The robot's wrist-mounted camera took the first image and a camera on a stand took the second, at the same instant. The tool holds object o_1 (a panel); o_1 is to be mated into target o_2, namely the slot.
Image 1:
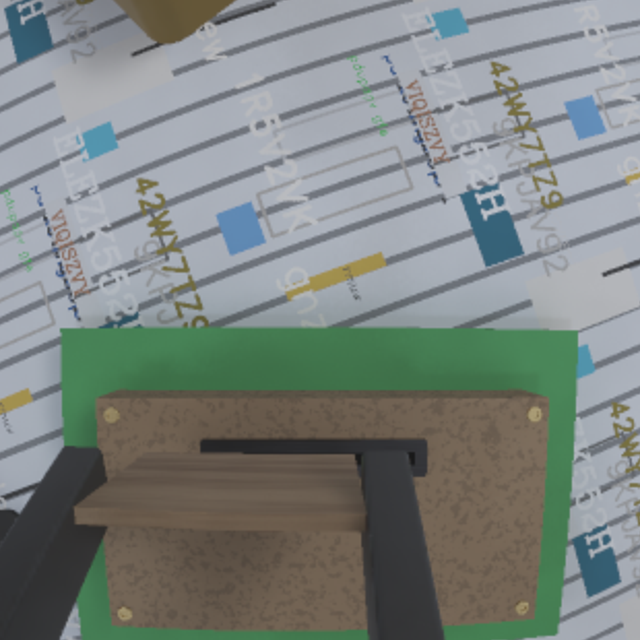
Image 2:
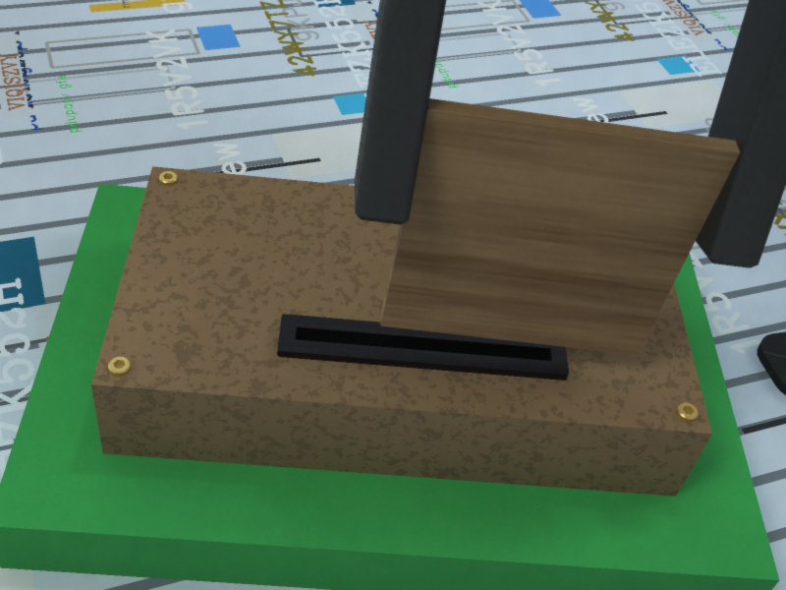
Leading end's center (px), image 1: (248, 459)
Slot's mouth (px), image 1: (314, 459)
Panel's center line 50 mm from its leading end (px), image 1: (224, 504)
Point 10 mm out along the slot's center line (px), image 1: (314, 466)
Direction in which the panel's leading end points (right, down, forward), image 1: [-0.02, -0.08, 1.00]
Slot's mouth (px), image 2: (424, 344)
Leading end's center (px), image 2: (509, 335)
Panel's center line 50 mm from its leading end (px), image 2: (566, 178)
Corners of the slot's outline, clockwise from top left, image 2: (296, 326), (550, 348), (552, 361), (295, 339)
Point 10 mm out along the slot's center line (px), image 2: (430, 317)
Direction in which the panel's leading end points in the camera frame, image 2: [-0.15, 0.69, 0.71]
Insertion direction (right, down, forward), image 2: [-0.11, 0.68, 0.72]
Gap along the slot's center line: 7.6 mm
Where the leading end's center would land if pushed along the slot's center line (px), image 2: (504, 354)
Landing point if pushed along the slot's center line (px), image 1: (250, 455)
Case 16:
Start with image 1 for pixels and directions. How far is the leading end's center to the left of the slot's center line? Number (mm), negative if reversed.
20.1
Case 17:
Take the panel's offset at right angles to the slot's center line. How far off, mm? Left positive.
20.1 mm
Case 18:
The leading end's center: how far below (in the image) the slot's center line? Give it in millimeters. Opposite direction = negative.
-1.5
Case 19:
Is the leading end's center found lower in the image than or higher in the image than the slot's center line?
Higher
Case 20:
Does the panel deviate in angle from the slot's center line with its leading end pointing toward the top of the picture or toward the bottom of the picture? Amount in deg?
0°
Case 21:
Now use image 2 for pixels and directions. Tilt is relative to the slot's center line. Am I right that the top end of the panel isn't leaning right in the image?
No
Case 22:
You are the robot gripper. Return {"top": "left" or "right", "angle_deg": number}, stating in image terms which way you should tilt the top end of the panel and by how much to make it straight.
{"top": "left", "angle_deg": 2}
